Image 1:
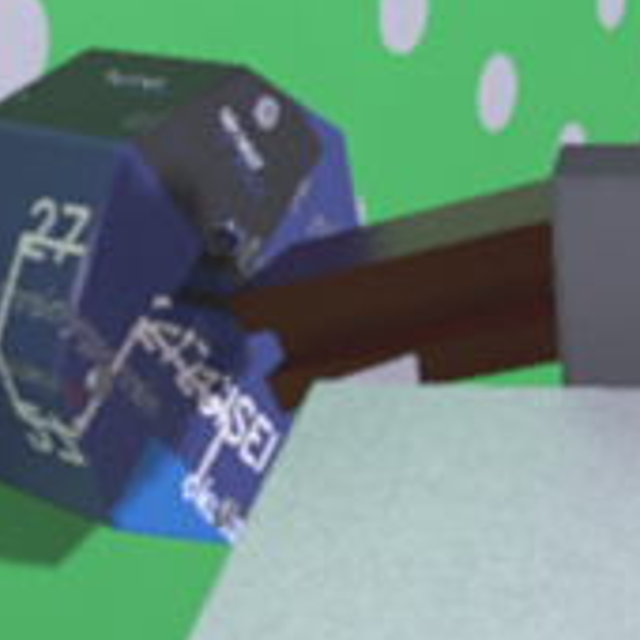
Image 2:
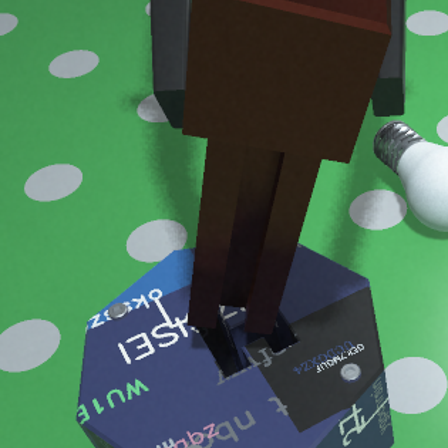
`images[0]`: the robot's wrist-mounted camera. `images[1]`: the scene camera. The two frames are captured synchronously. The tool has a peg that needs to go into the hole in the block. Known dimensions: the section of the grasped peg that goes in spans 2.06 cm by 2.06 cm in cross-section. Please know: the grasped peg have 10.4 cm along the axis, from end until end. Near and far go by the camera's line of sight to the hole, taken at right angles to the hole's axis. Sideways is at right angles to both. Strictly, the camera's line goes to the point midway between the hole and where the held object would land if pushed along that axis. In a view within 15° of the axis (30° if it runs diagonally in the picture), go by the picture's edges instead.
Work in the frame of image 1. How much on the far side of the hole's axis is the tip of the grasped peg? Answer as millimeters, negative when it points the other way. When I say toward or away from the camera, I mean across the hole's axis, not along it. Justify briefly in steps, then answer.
Image 1: leading end at (282, 328), hole at (221, 306)
Image 2: leading end at (232, 296), hole at (245, 332)
Let g be the gap along the axis, d the offset away from image 1's camera, and s the offset downward in image 1
s ≈ 1.1 mm
In image 1 it looks 10.3 mm out along the axis: 0.78 g + 0.62 d = 10.3
In image 2 it looks 9.8 mm out along the axis: 0.65 g - 0.46 d + 0.6 s = 9.8
Solving: g = 13.7 mm, d = -0.6 mm
Final answer: -0.6
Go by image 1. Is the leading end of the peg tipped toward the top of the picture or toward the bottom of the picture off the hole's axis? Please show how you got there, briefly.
Leading end at (282, 328)
30 mm back along its center line: (441, 292)
If it were straight, that would be at (442, 365)
The difference has a component of 70.4 px toward the top of the picture
At about 6.72 px/mm, that's 70.4 / 6.72 = 10.5 mm
Its tail end leans asin(10.5 / 30) = 20° that way, so its leading end points toward the bottom of the picture
Final answer: Down
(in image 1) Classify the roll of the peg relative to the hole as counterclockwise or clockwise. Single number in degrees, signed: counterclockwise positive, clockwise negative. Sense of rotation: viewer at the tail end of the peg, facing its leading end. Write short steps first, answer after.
Across its leading end, its midline runs from (258, 272) to (307, 381)
Matched to the hole, that would run from (246, 292) to (317, 361)
So it's rolled about 29° clockwise
Final answer: -29
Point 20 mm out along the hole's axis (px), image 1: (318, 329)
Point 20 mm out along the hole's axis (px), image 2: (229, 282)
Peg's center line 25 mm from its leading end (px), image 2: (243, 240)
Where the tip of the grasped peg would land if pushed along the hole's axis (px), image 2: (243, 329)
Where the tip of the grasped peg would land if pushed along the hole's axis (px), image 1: (218, 312)
